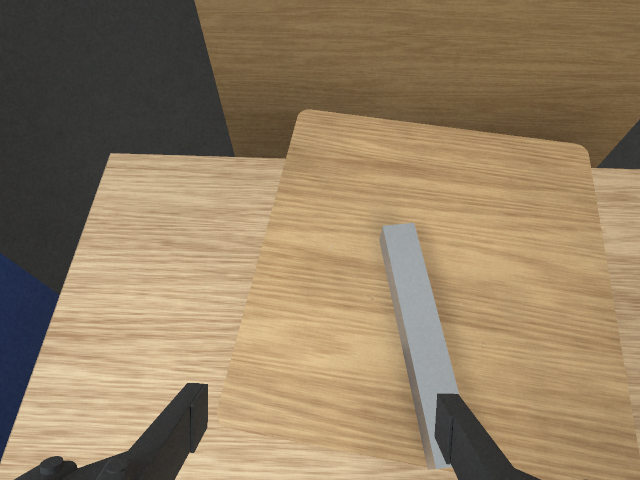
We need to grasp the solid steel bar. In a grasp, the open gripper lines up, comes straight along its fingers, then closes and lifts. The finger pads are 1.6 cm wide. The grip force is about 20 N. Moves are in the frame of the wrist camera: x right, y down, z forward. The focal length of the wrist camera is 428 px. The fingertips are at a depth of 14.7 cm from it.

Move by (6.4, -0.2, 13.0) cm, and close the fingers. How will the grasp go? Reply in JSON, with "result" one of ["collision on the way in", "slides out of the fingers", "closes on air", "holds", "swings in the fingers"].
{"result": "holds"}

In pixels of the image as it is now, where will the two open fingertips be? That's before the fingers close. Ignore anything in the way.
(359, 325) and (480, 329)

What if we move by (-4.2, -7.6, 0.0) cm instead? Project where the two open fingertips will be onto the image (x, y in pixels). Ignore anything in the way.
(85, 183) and (312, 191)

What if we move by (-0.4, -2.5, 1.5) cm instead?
(208, 324) and (414, 332)

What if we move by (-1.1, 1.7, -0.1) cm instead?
(174, 457) and (404, 467)

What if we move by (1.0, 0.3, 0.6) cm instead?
(241, 407) and (460, 416)

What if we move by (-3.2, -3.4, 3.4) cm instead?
(153, 295) and (337, 302)

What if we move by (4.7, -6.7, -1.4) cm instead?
(347, 208) and (599, 217)

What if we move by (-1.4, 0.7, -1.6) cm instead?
(147, 448) and (402, 459)
